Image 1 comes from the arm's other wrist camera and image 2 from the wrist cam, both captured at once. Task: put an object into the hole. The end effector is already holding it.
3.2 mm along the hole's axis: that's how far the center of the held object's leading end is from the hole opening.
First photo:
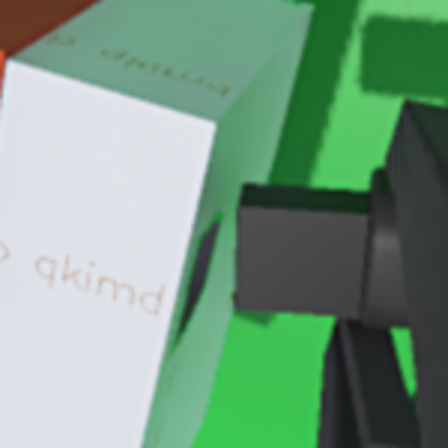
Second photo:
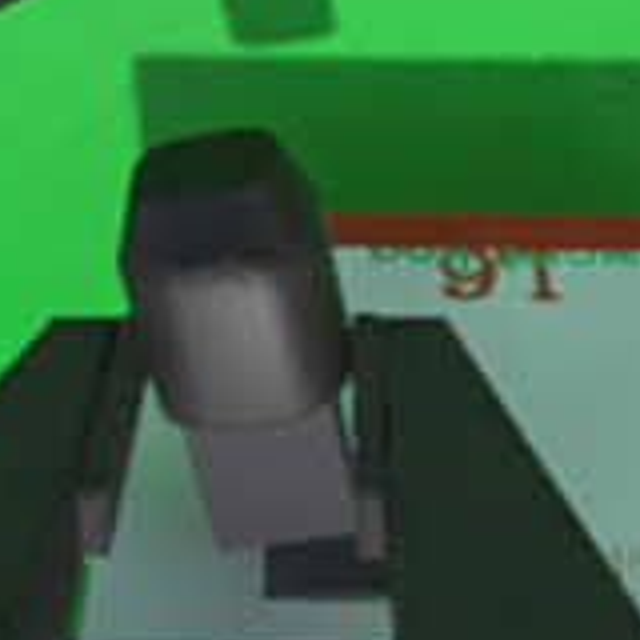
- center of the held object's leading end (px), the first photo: (239, 237)
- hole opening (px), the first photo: (199, 275)
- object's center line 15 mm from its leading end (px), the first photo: (373, 246)
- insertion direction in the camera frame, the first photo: [-0.94, -0.31, 0.14]
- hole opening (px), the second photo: (352, 538)
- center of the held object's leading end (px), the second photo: (291, 501)
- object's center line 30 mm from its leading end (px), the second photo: (217, 216)
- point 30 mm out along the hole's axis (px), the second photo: (355, 288)
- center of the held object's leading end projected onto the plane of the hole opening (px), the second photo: (292, 525)
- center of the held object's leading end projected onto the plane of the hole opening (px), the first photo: (212, 228)

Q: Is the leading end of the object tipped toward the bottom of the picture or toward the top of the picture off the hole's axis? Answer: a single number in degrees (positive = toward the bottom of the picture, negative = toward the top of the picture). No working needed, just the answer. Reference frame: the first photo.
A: 14

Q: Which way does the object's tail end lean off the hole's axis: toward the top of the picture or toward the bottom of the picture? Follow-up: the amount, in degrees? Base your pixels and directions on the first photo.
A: up, 14°

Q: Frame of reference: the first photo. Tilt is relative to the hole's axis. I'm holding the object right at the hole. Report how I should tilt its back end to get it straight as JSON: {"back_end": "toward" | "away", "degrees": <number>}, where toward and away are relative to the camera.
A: {"back_end": "toward", "degrees": 2}

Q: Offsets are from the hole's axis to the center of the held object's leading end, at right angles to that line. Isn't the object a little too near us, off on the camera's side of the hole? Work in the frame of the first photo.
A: Yes

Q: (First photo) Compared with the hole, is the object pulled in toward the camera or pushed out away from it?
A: Pulled in
